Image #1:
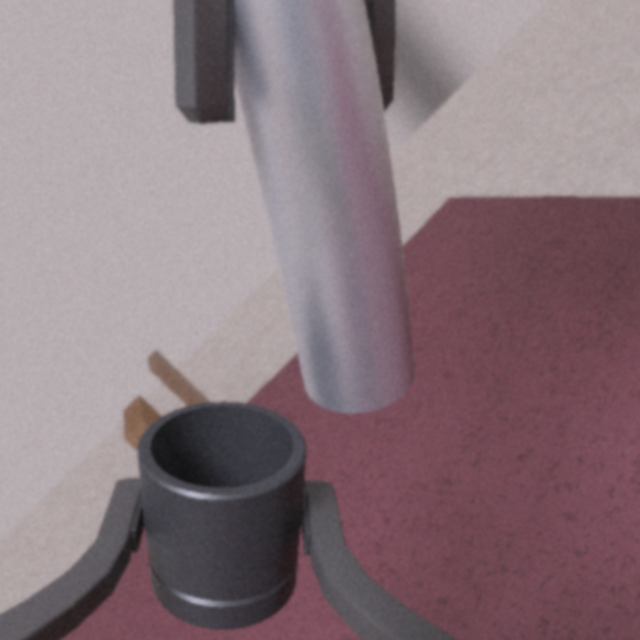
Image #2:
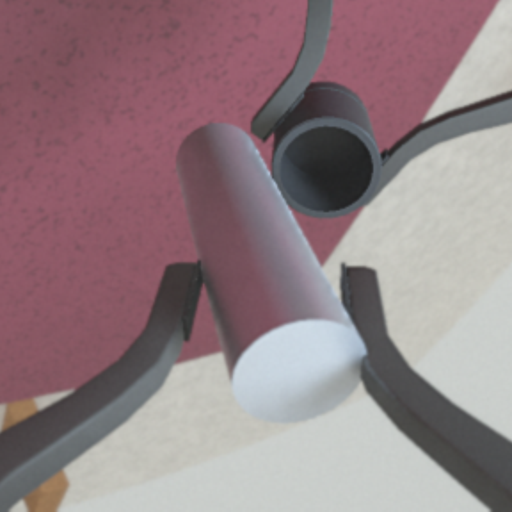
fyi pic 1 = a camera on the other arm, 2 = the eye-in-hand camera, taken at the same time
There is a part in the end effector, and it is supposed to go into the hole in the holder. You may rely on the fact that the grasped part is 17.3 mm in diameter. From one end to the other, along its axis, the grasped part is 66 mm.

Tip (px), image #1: [359, 375]
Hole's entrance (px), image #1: [221, 443]
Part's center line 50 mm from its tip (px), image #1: [299, 46]
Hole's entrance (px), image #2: [326, 170]
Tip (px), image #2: [216, 161]
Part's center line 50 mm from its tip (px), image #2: [270, 300]
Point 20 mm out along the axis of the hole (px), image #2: [330, 212]
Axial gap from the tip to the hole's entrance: 5 mm
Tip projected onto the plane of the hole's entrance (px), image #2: [219, 152]
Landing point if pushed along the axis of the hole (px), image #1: [356, 404]
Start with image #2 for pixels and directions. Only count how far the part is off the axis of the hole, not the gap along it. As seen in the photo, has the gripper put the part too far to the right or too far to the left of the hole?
It has put it too far to the left.
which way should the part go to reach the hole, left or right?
right
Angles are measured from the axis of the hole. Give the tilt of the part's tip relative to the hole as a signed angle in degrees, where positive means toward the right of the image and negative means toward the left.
-15°
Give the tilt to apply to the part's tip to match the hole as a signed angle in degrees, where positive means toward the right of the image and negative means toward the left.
+15°
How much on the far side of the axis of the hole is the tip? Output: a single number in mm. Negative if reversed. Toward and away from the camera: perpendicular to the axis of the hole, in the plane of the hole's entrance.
-2
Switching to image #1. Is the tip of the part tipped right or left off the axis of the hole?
Right
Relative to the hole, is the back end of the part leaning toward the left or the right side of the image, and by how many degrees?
Toward the left side, 12 degrees
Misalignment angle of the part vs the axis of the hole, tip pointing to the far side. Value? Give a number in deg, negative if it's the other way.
10
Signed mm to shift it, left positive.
20 mm
